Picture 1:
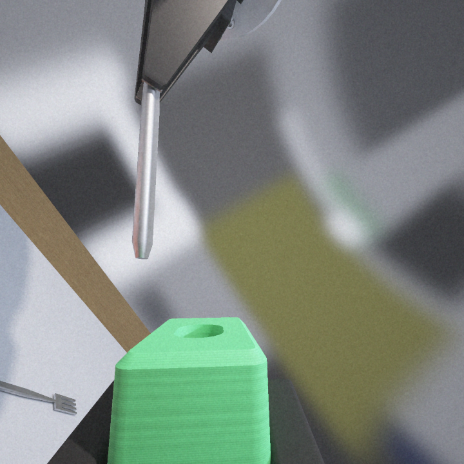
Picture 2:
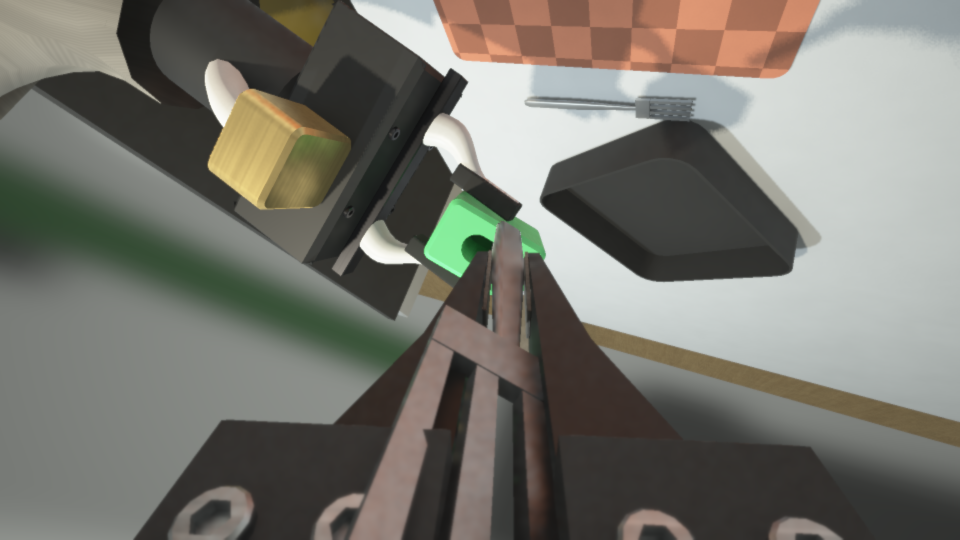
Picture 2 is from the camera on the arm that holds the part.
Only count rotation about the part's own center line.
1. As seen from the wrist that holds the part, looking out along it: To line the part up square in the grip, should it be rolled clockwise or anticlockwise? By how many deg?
30.1 deg anticlockwise
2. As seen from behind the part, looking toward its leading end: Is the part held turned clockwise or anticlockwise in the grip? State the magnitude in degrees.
30.1 deg clockwise
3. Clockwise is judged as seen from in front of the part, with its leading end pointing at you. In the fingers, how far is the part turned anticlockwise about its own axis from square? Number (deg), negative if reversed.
30.1
